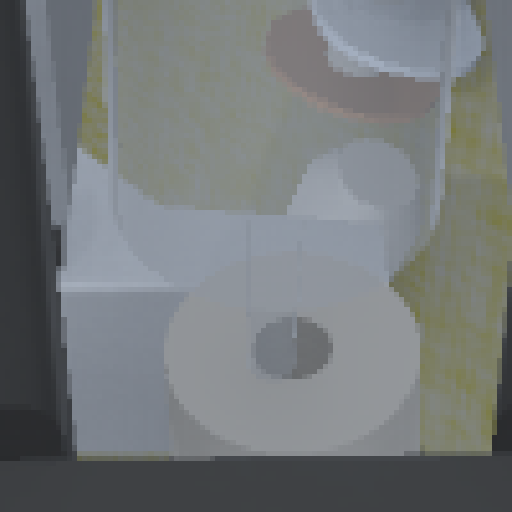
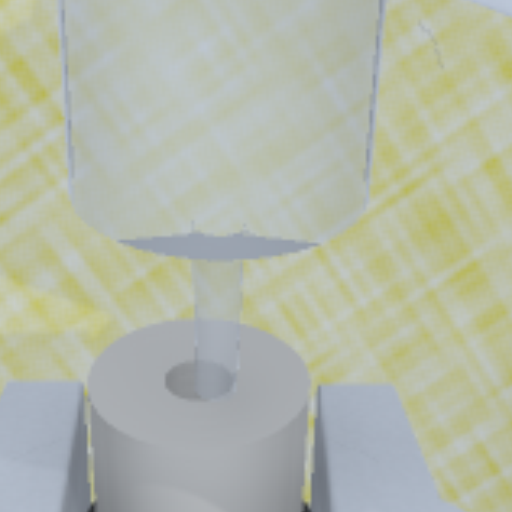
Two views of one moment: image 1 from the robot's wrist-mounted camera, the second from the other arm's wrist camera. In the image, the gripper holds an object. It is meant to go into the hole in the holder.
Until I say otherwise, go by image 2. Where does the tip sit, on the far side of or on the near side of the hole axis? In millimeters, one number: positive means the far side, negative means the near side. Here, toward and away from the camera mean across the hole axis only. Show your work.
Image 2: tip at (216,390), hole at (199,380)
Image 1: tip at (270,363), hole at (292,347)
Let g be the gap along the axis, d the offset away from image 2's camera, and s the offset to the right in image 2
s ≈ 1.5 mm
In image 2 it looks -0.8 mm out along the axis: 0.81 g + 0.59 d = -0.8
In image 1 it looks -1.6 mm across the axis (right is positive): 1.0 d + 0.06 s = -1.6
Solving: g = 0.2 mm, d = -1.7 mm
Answer: -1.7

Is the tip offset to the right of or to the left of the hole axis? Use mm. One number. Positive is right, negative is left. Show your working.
Tip at (216,390), hole at (199,380)
Gap along the axis ≈ 0.2 mm
Pushed straight in, it lands at (216,392)
Its miss has a component of 17.3 px right
Scale that way ≈ 11.6 px/mm
Offset = 17.3 / 11.6 = 1.5 mm
Answer: 1.5

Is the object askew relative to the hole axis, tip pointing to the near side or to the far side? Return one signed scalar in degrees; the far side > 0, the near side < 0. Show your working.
Tip at (216,390)
30 mm back along its center line: (221,42)
If it were straight, that would be at (219,49)
The difference has a component of 7.3 px to the far side
At about 5.61 px/mm, that's 7.3 / 5.61 = 1.3 mm
Its back end leans asin(1.3 / 30) = 2° that way, so its tip points to the near side
Answer: -2

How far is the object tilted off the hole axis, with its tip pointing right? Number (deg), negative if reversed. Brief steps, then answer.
Tip at (216,390)
30 mm back along its center line: (221,42)
If it were straight, that would be at (219,49)
The difference has a component of 1.9 px right
At about 14.01 px/mm, that's 1.9 / 14.01 = 0.1 mm
Its back end leans asin(0.1 / 30) = 0° that way
Answer: 0
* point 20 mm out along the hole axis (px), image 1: (286,155)
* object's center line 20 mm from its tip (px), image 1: (276,170)
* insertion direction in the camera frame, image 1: [0.02, 0.82, 0.57]
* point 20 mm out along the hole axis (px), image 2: (198,169)
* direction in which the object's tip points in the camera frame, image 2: [-0.01, 0.78, 0.62]
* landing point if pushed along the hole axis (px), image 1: (270,365)
